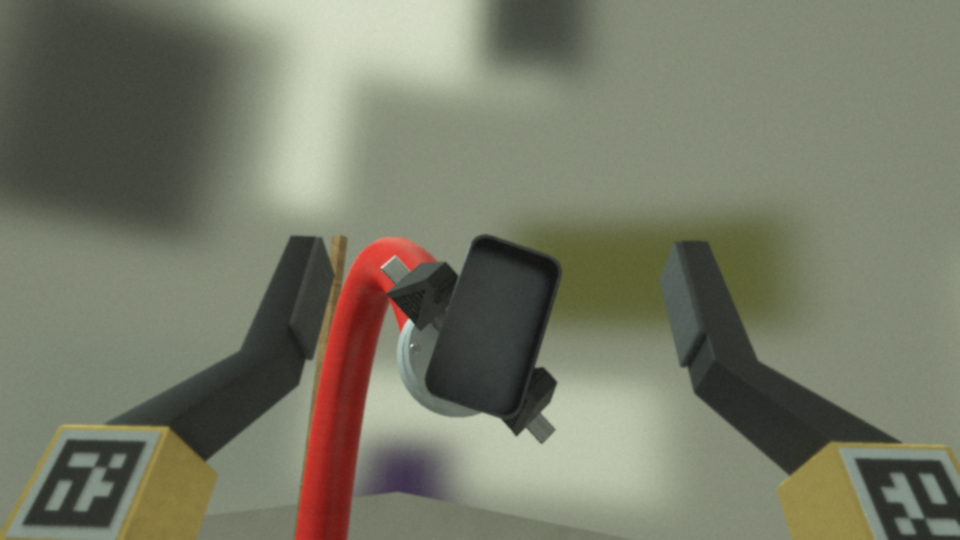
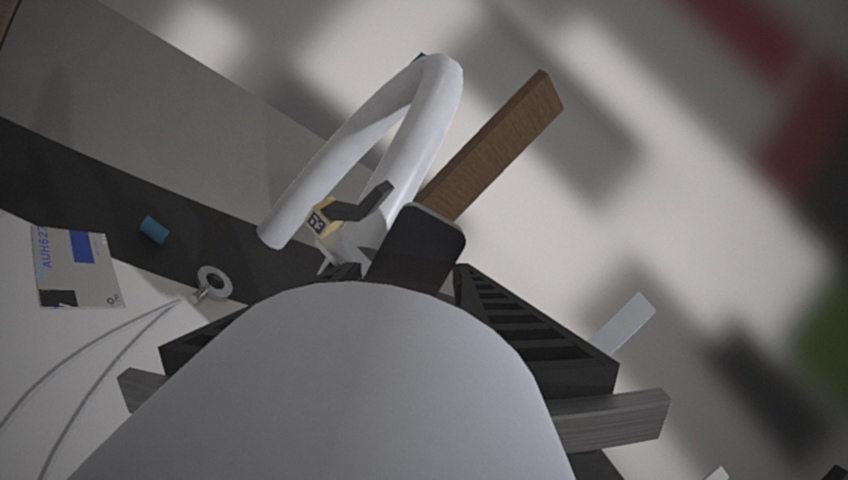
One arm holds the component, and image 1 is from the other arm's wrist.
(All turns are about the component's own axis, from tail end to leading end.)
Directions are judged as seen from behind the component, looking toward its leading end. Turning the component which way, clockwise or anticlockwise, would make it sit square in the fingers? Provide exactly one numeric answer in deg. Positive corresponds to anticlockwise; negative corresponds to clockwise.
29
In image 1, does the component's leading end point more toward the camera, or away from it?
Toward
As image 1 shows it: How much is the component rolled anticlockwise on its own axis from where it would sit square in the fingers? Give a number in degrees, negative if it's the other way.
29
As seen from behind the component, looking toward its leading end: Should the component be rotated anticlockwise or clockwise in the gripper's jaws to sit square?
Anticlockwise
